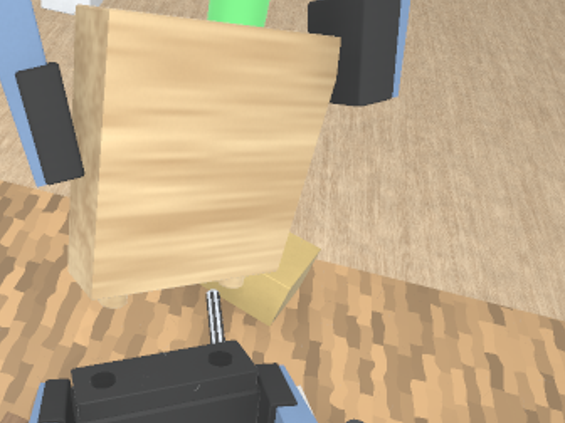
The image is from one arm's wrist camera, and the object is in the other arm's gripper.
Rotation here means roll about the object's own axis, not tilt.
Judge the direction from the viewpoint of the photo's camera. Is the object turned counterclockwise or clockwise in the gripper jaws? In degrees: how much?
14° counterclockwise
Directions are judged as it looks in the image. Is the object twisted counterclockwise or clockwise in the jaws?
Counterclockwise
